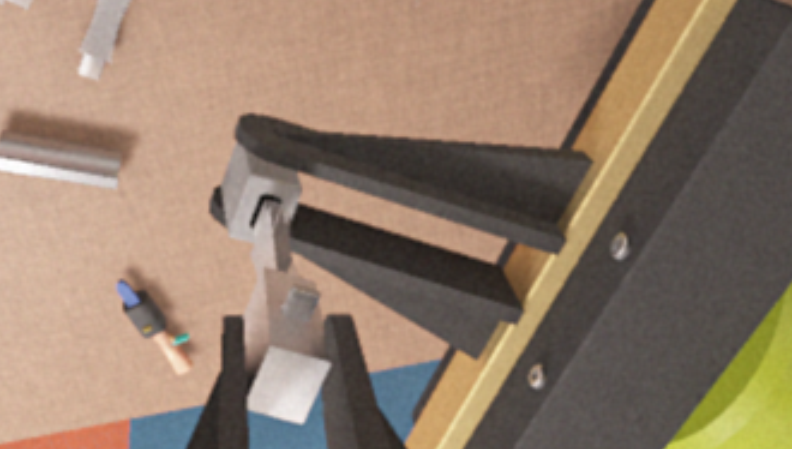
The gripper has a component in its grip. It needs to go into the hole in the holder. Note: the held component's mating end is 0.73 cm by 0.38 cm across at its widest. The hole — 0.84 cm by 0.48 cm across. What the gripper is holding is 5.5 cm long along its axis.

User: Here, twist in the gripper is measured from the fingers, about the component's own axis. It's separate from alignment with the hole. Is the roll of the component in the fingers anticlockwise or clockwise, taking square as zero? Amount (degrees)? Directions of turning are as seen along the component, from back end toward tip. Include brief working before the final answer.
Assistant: Across its tip, its midline runs from (259, 214) to (277, 219)
Square in the fingers, that would run from (258, 217) to (278, 216)
So it's rolled about 19° clockwise
So: Clockwise, 19 degrees
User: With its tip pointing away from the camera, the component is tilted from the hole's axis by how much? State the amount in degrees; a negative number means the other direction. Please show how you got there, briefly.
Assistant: If it were straight, the component would be seen about 28° from end-on
It's seen about 26° from end-on
Its back end leans 28 - 26 = 2° nearer to the camera, so its tip points further from the camera
So: 2
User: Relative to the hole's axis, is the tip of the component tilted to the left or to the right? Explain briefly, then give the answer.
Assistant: Tip at (268, 217)
50 mm back along its center line: (284, 363)
If it were straight, that would be at (306, 370)
The difference has a component of 19.4 px to the left
At about 6.74 px/mm, that's 19.4 / 6.74 = 2.9 mm
Its back end leans asin(2.9 / 50) = 3° that way, so its tip points to the right
So: Right
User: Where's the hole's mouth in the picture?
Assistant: (265, 213)
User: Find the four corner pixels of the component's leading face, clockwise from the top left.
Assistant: (265, 198), (283, 203), (271, 235), (253, 230)
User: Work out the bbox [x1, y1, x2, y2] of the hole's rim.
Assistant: [247, 191, 284, 233]
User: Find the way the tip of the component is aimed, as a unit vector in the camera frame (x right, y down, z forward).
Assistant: [-0.01, -0.50, 0.87]
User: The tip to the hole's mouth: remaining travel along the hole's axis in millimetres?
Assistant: 1.8 mm
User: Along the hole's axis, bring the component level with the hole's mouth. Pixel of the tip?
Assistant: (267, 212)
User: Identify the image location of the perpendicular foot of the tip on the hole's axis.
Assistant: (266, 217)
